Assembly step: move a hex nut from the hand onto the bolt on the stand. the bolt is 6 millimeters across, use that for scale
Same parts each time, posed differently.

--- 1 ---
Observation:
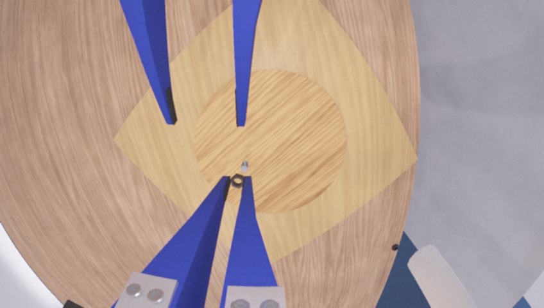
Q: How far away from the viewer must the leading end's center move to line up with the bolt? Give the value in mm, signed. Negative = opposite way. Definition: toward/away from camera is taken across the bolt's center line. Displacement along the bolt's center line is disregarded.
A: -0.9
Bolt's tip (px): (244, 169)
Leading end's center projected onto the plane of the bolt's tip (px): (240, 169)

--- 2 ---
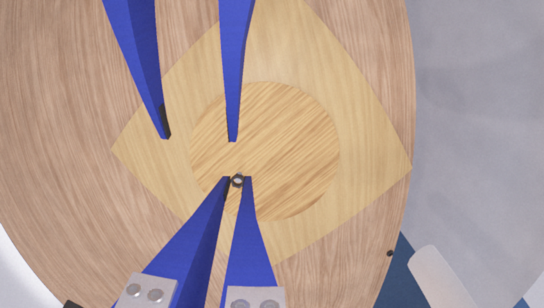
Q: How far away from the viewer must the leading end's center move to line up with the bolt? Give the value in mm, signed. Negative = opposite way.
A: 10.1
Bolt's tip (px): (238, 179)
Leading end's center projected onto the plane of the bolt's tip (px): (240, 169)

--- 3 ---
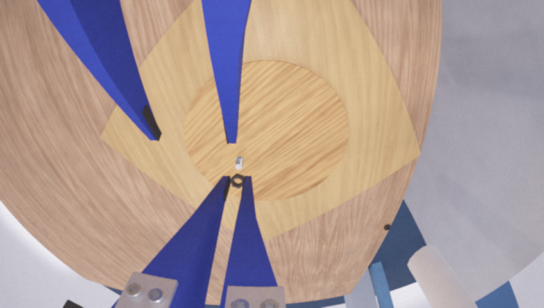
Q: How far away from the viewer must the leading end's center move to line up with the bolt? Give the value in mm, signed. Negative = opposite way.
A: -1.8
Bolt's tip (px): (238, 166)
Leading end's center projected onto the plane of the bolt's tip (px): (239, 168)

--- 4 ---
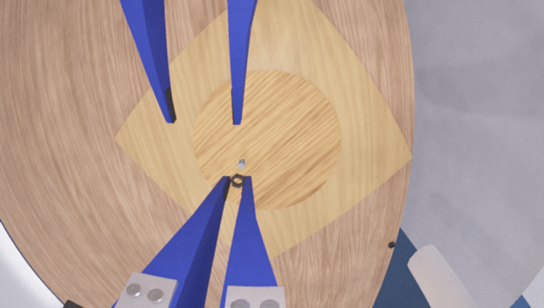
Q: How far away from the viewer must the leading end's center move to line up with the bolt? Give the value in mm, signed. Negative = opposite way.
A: 0.0
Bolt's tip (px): (241, 166)
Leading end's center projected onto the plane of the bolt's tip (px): (241, 166)
